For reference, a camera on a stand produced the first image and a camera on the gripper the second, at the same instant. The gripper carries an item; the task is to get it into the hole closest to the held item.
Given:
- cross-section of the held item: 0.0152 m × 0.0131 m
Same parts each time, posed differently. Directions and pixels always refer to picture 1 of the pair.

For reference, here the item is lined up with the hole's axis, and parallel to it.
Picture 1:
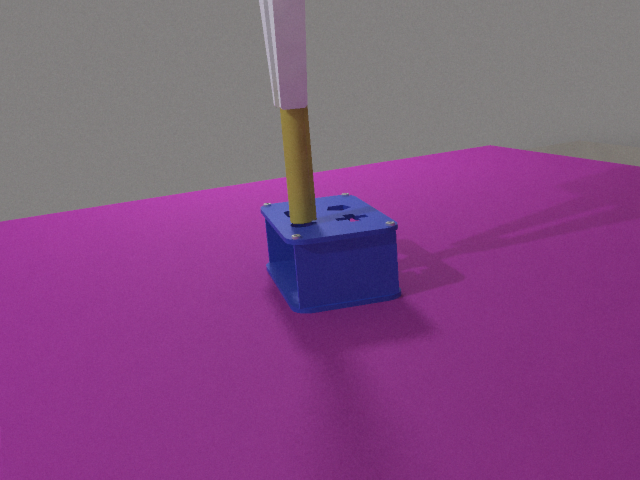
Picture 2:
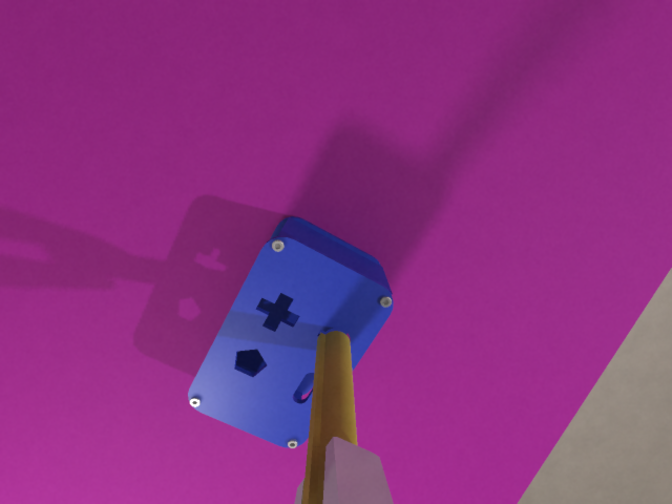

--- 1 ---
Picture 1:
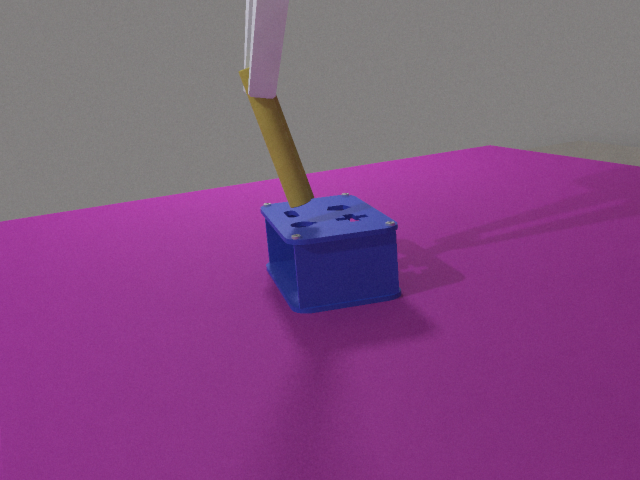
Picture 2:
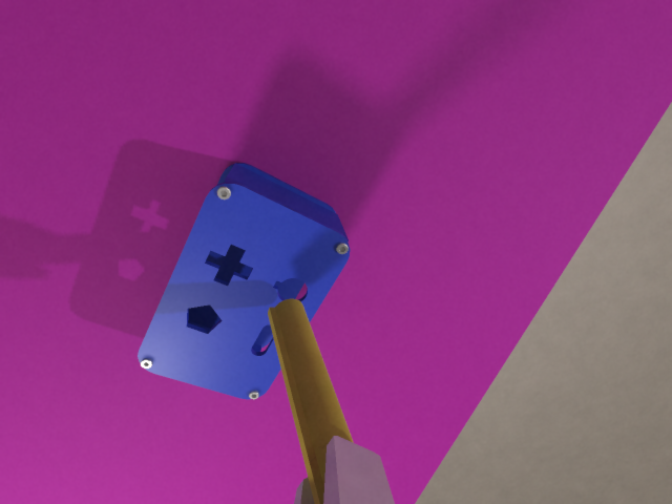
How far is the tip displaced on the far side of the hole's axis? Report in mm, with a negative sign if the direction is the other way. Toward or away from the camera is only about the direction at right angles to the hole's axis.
+3
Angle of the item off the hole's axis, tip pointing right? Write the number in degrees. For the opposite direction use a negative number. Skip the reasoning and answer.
+15.4
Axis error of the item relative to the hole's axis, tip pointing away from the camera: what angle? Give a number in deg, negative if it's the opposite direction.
-0.8
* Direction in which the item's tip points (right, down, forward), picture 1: [0.34, 0.91, 0.24]
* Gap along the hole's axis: 12 mm

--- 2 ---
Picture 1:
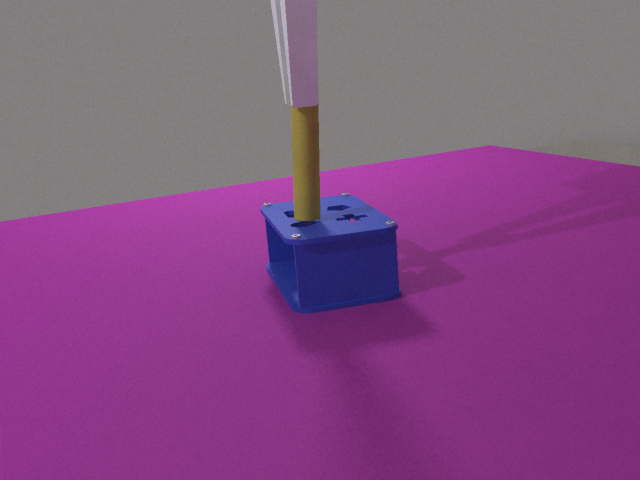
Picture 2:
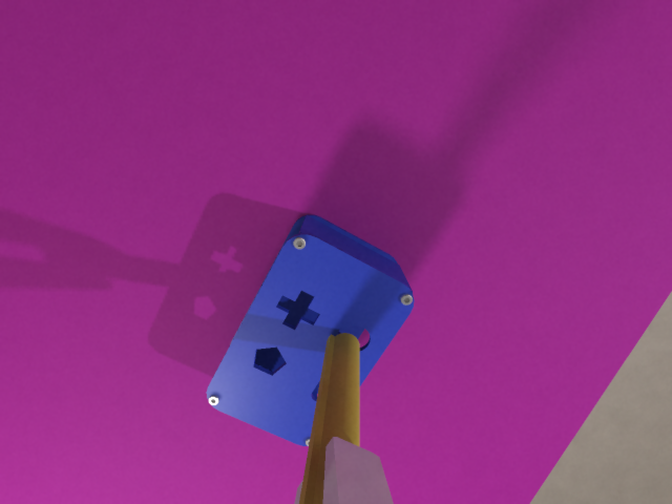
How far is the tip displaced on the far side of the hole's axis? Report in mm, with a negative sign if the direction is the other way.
+5
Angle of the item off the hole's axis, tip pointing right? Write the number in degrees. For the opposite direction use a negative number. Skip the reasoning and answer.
-3.6
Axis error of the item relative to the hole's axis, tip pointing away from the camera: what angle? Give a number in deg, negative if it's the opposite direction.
-1.7
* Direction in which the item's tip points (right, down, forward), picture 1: [0.02, 0.97, 0.23]
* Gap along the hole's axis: 2 mm
